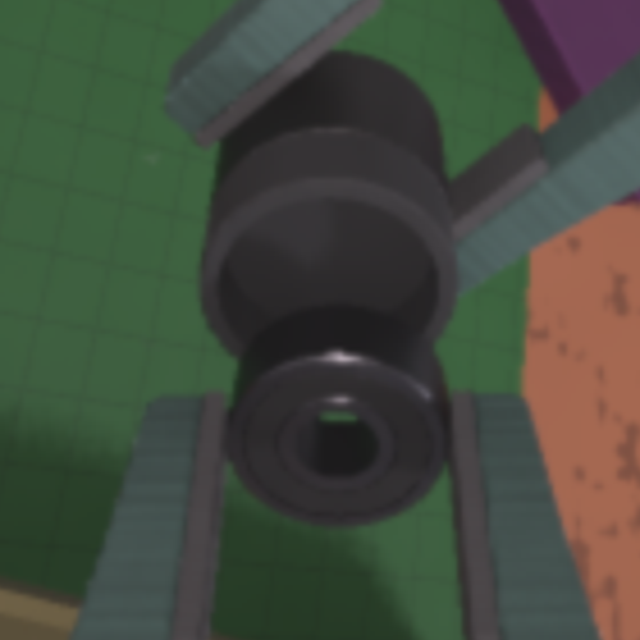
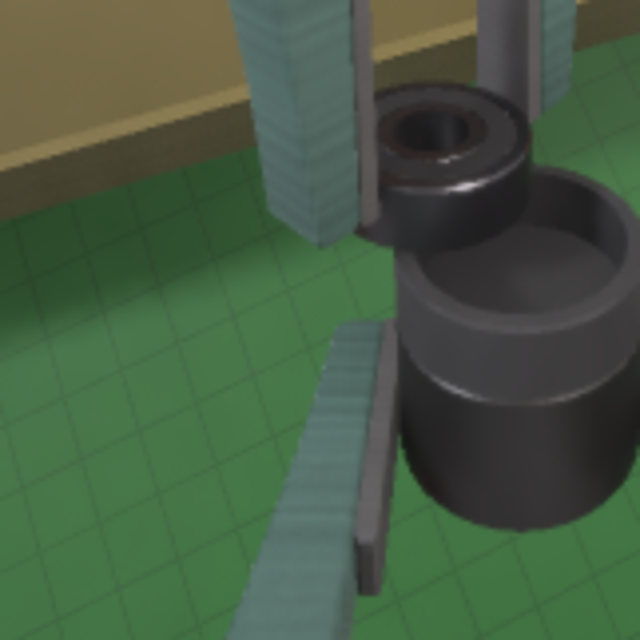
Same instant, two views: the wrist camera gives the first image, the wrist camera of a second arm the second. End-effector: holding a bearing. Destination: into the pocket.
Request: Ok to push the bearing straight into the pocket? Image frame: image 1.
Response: No. Tilt the bearing's back end 3° to the right, pivoting on its leading end. Move the bearing 1.3 mm to the left and 11.7 mm nearer to the camera. Then push it straight in.
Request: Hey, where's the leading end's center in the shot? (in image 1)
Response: (340, 390)
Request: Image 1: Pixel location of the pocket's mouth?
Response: (328, 290)
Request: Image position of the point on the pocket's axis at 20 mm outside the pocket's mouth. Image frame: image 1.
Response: (325, 458)
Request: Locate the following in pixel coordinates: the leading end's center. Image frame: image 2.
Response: (430, 188)
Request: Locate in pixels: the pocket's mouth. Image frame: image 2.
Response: (520, 236)
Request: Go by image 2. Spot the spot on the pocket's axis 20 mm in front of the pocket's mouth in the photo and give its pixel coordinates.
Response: (520, 59)
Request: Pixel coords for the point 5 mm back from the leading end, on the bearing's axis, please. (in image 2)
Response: (431, 146)
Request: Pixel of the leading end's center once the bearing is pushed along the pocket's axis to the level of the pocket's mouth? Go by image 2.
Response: (430, 193)
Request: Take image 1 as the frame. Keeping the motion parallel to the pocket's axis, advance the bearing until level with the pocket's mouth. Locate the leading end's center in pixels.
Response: (340, 385)
